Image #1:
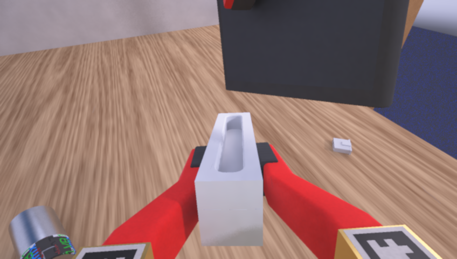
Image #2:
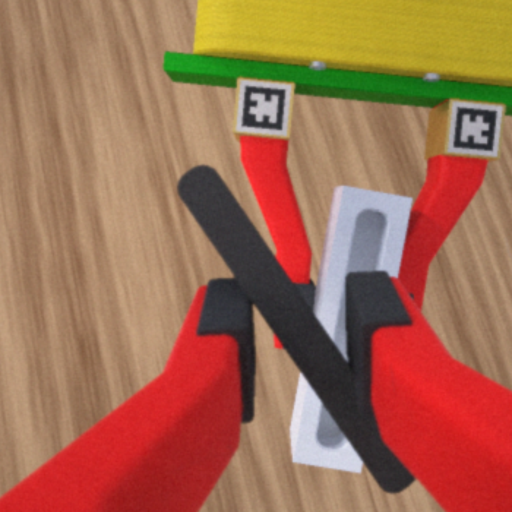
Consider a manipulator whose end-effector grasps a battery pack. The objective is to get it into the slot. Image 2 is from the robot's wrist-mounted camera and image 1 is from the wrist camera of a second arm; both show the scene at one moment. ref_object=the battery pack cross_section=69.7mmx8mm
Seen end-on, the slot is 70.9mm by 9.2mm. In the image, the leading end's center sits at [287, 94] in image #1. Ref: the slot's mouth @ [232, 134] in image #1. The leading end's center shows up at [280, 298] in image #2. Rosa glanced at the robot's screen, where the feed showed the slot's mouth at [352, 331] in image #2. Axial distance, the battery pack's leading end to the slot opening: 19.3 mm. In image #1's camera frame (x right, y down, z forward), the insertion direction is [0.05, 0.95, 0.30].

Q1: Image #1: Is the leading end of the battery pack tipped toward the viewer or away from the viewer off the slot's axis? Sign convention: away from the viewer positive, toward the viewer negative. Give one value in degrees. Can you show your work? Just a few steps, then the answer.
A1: Leading end at [287, 94]
30 mm back along its center line: [286, 11]
If it were straight, that would be at [289, 11]
The difference has a component of 1.0 px toward the viewer
At about 0.65 px/mm, that's 1.0 / 0.65 = 1.5 mm
Its rear end leans asin(1.5 / 30) = 3° that way, so its leading end points away from the viewer
=> 3
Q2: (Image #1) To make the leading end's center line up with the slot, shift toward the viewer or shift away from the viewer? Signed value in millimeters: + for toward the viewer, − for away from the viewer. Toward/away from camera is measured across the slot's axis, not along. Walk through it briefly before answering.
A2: Image #1: leading end at [287, 94], slot at [232, 134]
Image #2: leading end at [280, 298], slot at [352, 331]
Let g be the gap along the axis, d the offset away from image #1's camera, and s the offset to the right in image #1
s ≈ 23.7 mm
In image #1 it looks 14.9 mm out along the axis: 0.94 g + 0.33 d - 0.04 s = 14.9
In image #2 it looks -11.1 mm across the axis (right is positive): -0.73 d - 0.69 s = -11.1
Solving: g = 19.4 mm, d = -7.2 mm
=> -7.2
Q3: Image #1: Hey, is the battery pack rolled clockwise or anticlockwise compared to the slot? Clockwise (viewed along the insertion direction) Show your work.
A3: Across its leading end, its midline runs from [229, 88] to [389, 105]
Matched to the slot, that would run from [273, 81] to [315, 123]
So it's rolled about 44° anticlockwise
=> Anticlockwise
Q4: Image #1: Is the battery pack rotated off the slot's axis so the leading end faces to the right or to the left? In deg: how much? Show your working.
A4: Leading end at [287, 94]
30 mm back along its center line: [286, 11]
If it were straight, that would be at [289, 11]
The difference has a component of 3.8 px to the left
At about 2.88 px/mm, that's 3.8 / 2.88 = 1.3 mm
Its rear end leans asin(1.3 / 30) = 2° that way, so its leading end points to the right
=> Right, 2 deg
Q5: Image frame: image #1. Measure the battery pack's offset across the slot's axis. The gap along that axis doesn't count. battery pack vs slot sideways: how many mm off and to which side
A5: 23.7 mm, right
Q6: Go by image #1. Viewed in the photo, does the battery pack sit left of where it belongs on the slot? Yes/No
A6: No
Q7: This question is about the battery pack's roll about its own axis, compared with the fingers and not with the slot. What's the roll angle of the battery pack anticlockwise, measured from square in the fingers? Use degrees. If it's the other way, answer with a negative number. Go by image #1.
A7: 32
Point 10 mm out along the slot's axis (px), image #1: [231, 113]
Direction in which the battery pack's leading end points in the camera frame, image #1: [0.10, 0.93, 0.35]
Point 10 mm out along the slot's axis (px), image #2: [357, 339]
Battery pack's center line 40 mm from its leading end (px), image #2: [296, 326]
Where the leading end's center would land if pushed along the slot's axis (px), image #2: [279, 287]
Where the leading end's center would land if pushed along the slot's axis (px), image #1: [285, 139]
